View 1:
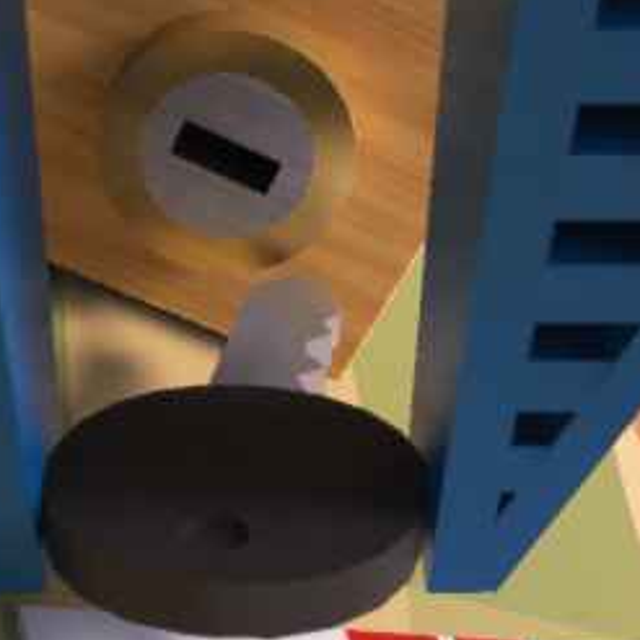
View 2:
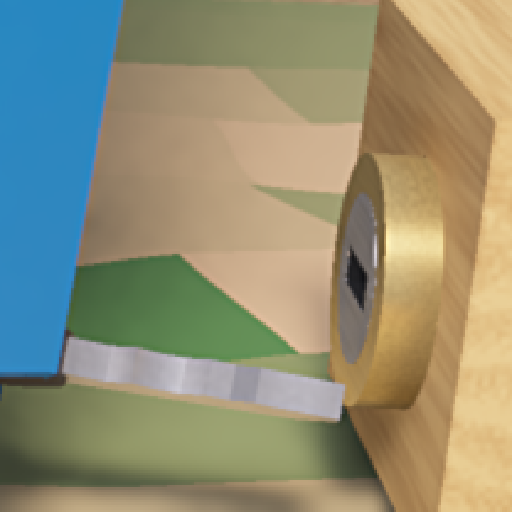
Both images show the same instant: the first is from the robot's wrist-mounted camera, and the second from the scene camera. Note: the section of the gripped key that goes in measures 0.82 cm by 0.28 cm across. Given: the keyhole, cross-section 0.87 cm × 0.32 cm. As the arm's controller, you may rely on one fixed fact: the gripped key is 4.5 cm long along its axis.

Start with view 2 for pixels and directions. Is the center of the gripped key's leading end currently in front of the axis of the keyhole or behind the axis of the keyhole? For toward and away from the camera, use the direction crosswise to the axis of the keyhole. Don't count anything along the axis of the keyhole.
in front
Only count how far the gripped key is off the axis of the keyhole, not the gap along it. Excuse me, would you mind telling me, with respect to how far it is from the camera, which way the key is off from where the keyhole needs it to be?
Too near the camera
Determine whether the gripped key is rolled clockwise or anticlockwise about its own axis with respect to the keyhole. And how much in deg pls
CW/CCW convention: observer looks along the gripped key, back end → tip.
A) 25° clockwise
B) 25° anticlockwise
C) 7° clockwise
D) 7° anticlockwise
B
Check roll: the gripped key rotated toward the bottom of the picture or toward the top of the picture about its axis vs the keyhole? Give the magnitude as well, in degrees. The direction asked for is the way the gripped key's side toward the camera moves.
up, 25°
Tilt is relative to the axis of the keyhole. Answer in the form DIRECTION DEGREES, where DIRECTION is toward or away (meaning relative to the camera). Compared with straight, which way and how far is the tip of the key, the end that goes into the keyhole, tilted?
toward 8
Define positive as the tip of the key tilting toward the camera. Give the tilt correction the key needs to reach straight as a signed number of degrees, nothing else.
-8
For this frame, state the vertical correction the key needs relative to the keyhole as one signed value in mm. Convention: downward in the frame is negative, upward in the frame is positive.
+10.1 mm
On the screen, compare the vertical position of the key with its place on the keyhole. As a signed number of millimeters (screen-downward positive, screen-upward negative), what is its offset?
+10.1 mm
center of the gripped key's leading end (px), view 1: (304, 292)
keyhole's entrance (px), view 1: (226, 158)
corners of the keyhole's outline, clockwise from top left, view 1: (184, 118), (283, 163), (265, 196), (169, 152)
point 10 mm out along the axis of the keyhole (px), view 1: (218, 214)
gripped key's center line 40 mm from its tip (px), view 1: (215, 556)
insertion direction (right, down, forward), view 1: [0.05, -0.58, 0.81]
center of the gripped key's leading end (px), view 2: (340, 403)
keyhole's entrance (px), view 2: (356, 278)
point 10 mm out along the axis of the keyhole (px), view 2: (238, 271)
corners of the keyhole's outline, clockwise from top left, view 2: (350, 244), (368, 276), (363, 313), (345, 280)
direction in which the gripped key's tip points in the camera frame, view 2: [0.97, 0.19, 0.14]
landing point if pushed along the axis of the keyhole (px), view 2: (368, 404)
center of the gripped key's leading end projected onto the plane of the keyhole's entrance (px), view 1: (304, 278)
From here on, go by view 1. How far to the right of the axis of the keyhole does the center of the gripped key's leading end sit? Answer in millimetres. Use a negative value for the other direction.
7.2
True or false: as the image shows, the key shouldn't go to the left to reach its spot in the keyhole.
False
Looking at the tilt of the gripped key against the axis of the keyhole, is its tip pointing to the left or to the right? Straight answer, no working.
right
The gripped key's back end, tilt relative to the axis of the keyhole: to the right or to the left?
left
